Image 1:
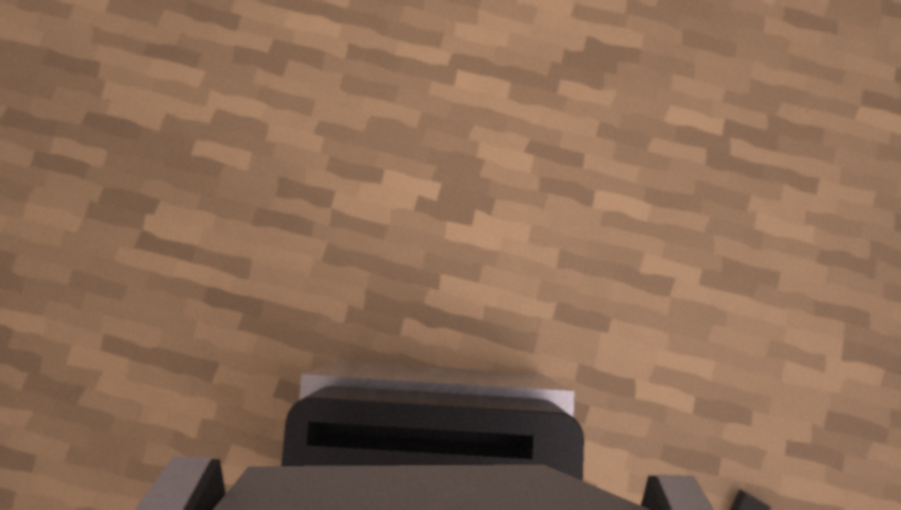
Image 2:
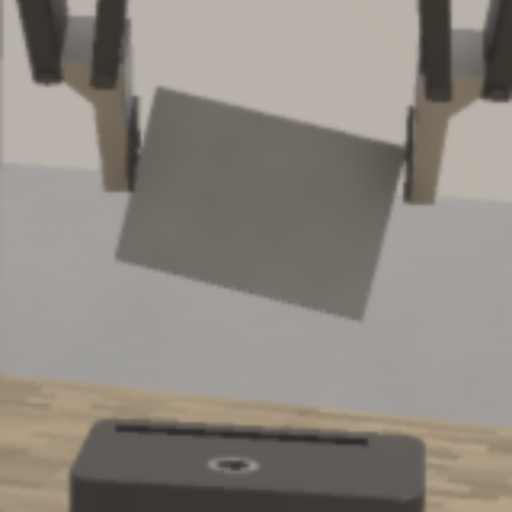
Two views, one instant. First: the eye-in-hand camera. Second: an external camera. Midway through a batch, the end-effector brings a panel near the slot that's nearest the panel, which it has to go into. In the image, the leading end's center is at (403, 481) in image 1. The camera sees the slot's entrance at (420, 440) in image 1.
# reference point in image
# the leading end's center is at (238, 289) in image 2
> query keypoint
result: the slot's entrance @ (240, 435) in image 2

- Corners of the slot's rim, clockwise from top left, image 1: (308, 421), (533, 435), (532, 459), (306, 445)
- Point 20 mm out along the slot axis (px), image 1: (417, 456)
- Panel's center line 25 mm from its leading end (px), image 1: (422, 506)
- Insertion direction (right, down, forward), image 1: [-0.01, 0.12, 0.99]
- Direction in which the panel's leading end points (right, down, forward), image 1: [-0.22, 0.21, 0.95]
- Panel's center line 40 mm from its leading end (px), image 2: (274, 146)
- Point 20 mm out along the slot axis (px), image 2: (243, 364)
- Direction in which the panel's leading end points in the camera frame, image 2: [-0.23, 0.96, 0.15]
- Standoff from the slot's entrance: 4.12 cm
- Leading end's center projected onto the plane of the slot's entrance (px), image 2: (232, 435)
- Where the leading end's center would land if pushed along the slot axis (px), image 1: (413, 441)

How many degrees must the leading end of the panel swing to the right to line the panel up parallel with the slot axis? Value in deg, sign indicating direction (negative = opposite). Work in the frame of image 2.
12

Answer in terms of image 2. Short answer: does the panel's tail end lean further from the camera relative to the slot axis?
Yes

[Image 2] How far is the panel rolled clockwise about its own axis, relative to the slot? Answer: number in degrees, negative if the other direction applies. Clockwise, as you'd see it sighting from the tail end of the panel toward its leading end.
-1

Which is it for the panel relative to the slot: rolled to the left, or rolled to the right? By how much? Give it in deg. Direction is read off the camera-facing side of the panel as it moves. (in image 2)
Right, 1°
